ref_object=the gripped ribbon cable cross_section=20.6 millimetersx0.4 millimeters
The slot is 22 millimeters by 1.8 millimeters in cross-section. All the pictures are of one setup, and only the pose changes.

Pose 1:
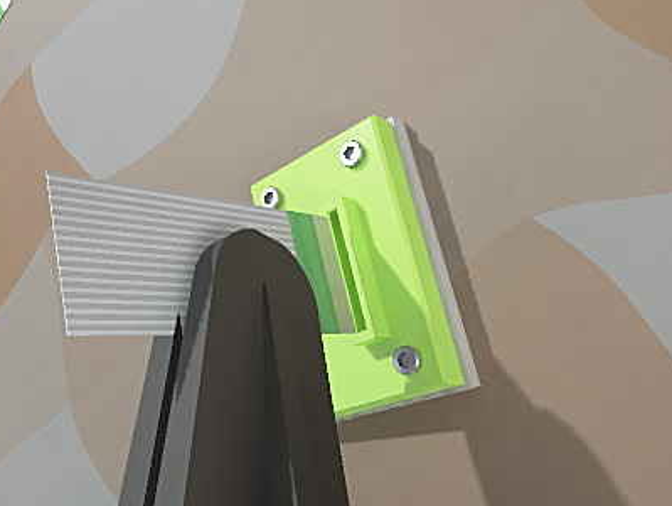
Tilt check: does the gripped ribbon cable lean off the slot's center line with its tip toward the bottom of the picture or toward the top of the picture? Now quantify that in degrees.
Up, 2°

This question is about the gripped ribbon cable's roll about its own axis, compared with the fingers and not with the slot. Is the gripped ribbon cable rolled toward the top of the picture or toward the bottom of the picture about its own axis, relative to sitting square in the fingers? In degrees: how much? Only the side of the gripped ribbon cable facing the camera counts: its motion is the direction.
0°

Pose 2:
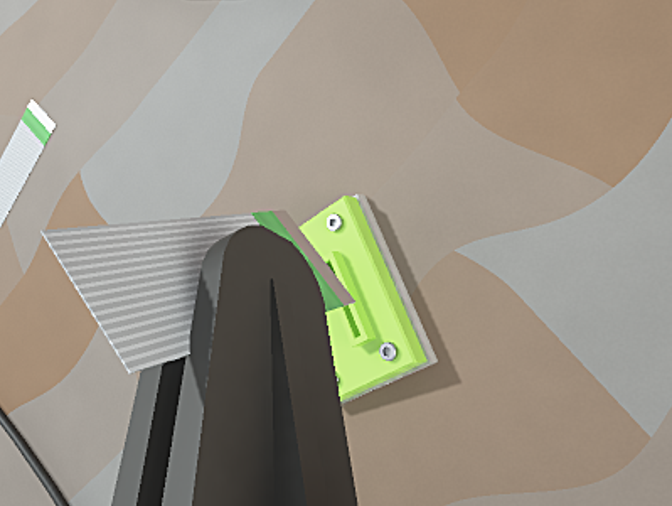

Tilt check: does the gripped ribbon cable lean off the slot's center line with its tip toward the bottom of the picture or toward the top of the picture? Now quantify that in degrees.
Up, 8°

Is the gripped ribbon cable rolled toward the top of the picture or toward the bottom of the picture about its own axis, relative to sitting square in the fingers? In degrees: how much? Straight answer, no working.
Up, 19°

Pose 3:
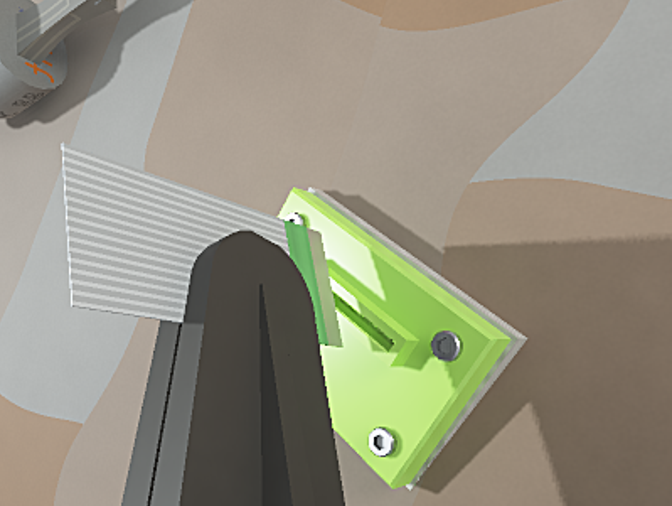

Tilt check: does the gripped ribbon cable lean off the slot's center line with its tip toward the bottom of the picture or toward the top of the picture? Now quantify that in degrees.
Down, 5°

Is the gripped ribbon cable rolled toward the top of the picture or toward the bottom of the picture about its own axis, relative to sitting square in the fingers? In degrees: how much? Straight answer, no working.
0°

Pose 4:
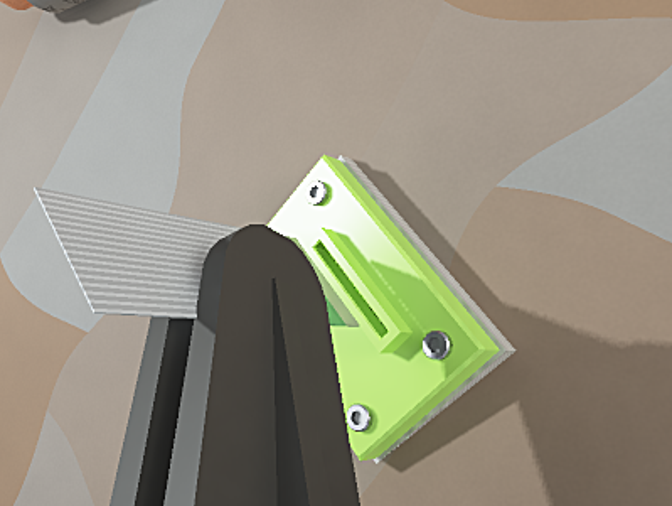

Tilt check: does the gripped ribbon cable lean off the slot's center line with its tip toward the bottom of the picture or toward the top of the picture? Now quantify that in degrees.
Up, 1°

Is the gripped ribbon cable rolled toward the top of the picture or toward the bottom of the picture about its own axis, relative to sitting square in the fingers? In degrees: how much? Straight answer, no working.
Up, 24°

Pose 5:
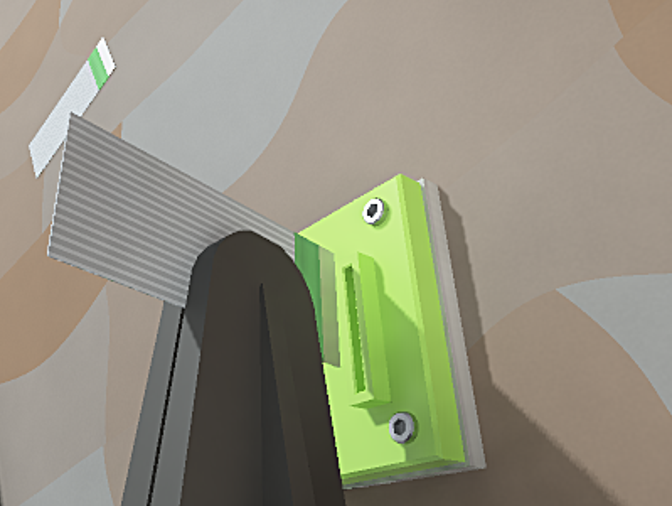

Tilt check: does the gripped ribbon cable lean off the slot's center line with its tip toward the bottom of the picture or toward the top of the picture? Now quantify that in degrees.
Down, 6°

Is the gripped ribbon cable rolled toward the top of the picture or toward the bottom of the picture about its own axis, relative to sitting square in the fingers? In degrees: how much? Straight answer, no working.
Down, 1°

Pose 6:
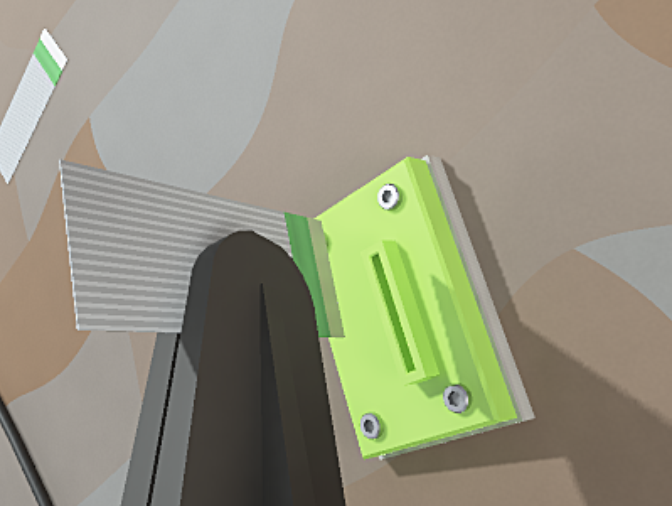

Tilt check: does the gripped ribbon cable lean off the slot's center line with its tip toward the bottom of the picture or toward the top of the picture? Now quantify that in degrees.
Down, 4°

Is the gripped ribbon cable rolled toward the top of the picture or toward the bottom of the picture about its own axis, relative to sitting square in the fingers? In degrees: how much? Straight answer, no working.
Down, 2°
